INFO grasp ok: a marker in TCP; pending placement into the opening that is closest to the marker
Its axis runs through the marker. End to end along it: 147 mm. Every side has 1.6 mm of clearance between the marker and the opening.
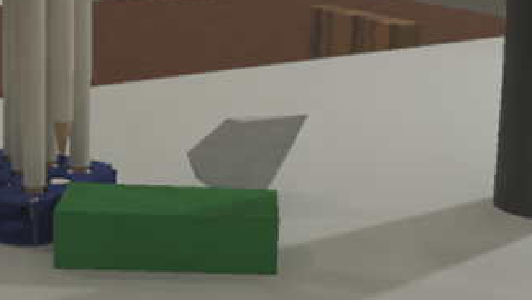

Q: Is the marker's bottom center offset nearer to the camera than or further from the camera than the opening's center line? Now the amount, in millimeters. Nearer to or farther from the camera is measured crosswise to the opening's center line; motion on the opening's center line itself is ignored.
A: Hard to tell from this view: somewhere between 8.0 mm nearer and 5.0 mm further. A closer look or another angle would help.

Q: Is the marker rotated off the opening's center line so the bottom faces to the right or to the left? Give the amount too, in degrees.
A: 0 deg

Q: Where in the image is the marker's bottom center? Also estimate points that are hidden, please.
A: (62, 165)

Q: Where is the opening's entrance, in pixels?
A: (57, 179)

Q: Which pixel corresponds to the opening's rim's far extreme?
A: (57, 175)

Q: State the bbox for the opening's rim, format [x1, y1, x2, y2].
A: [43, 175, 71, 183]

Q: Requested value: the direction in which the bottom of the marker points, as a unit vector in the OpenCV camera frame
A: [-0.05, 0.97, 0.22]

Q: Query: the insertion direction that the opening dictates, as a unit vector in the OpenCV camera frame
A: [-0.05, 0.97, 0.22]

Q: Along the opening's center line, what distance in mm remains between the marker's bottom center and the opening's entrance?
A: 7.9 mm

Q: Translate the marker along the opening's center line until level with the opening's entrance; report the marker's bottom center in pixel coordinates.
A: (62, 179)

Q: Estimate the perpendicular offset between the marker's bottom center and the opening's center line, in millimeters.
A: 2.4
